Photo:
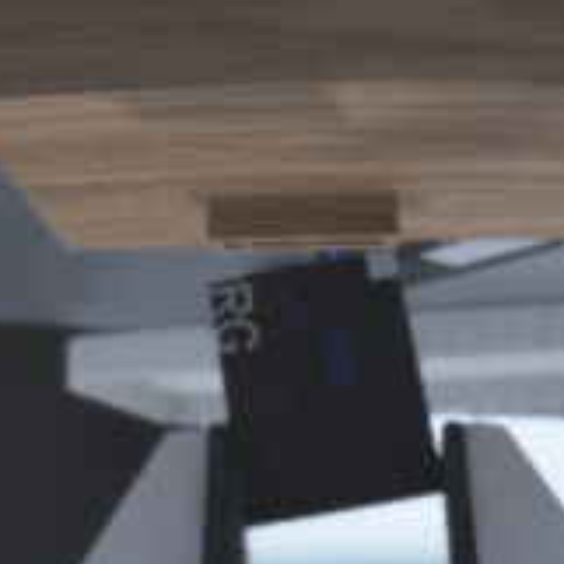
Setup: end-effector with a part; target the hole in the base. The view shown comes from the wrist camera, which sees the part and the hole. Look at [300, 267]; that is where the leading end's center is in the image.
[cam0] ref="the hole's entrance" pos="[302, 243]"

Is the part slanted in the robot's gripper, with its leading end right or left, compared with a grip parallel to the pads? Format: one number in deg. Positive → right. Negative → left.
-8.8
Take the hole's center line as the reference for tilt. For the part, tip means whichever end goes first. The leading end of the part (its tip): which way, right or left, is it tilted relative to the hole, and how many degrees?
Left, 8.5°
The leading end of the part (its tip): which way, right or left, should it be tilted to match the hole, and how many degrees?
Right, 8.5°
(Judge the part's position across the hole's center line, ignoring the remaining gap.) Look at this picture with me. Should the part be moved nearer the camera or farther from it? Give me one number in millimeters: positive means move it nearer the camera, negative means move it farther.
-20.1 mm
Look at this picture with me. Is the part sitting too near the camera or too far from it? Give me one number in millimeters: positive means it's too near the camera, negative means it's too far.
+20.1 mm
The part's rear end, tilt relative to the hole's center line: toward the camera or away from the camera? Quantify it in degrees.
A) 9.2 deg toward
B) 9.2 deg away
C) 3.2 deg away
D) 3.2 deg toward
A
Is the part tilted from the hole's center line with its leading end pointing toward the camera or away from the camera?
Away
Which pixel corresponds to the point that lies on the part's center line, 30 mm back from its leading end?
[343, 494]
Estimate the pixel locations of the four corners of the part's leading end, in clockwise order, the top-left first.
[207, 280], [393, 247], [392, 254], [209, 286]
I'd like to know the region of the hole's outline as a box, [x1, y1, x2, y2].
[220, 239, 384, 248]
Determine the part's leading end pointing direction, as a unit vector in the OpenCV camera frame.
[-0.18, -0.93, 0.32]
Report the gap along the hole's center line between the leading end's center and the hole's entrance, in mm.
9.3 mm
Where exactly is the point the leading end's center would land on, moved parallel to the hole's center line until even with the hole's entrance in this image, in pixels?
[299, 198]
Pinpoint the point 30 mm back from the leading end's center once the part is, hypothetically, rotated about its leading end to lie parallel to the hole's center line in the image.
[306, 503]
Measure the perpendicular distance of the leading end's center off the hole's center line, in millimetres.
20.1 mm
